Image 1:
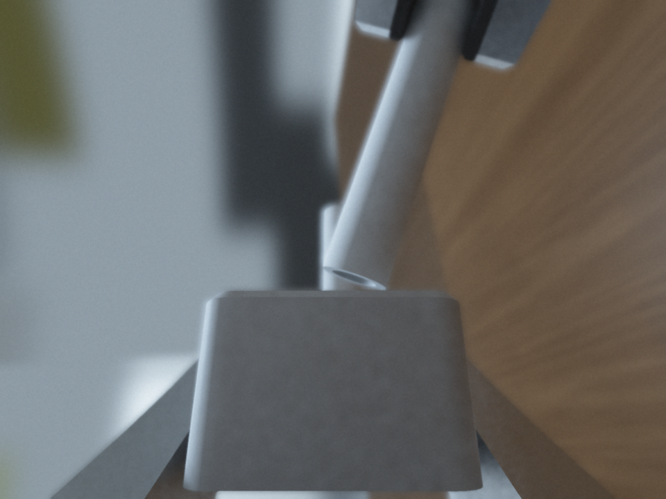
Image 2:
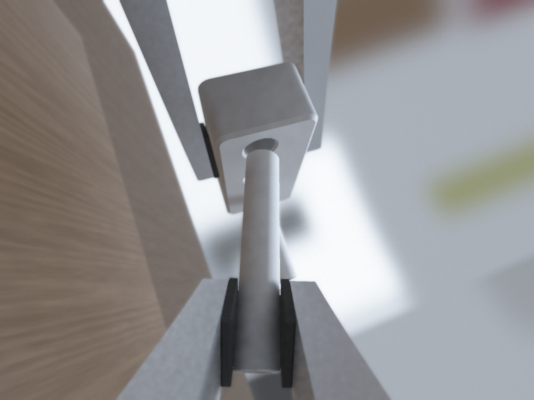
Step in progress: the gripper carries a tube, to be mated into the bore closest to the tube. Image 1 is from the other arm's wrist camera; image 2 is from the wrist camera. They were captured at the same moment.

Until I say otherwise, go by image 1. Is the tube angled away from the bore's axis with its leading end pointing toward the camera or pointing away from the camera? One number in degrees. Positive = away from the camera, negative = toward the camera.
+10
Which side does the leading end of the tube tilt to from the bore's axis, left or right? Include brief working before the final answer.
Leading end at (353, 278)
50 mm back along its center line: (437, 30)
If it were straight, that would be at (349, 56)
The difference has a component of 83.8 px right
At about 4.98 px/mm, that's 83.8 / 4.98 = 16.8 mm
Its back end leans asin(16.8 / 50) = 20° that way, so its leading end points left
So: left
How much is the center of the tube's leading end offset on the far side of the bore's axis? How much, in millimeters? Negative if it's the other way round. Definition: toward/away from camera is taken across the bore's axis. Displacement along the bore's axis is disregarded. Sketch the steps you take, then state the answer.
Image 1: leading end at (353, 278), bore at (348, 309)
Image 2: leading end at (262, 160), bore at (260, 149)
Let g be the gap along the axis, d the offset away from image 1's camera, and s the offset to the right in image 1
s ≈ 0.9 mm
In image 1 it looks 5.1 mm out along the axis: 0.97 g - 0.24 d = 5.1
In image 2 it looks 3.7 mm out along the axis: 0.88 g + 0.45 d - 0.12 s = 3.7
Solving: g = 5.0 mm, d = -1.2 mm
So: -1.2
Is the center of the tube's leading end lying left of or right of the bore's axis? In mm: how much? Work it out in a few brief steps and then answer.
Leading end at (353, 278), bore at (348, 309)
Gap along the axis ≈ 4.9 mm
Pushed straight in, it lands at (354, 307)
Its miss has a component of 5.6 px right
Scale that way ≈ 6.16 px/mm
Offset = 5.6 / 6.16 = 0.9 mm
So: right, 0.9 mm
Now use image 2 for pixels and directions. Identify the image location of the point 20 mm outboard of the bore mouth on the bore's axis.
(278, 199)
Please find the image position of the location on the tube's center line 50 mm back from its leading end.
(258, 310)
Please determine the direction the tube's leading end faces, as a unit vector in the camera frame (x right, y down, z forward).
[0.01, -0.85, 0.52]
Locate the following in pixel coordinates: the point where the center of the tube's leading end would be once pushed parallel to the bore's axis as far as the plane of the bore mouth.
(258, 148)
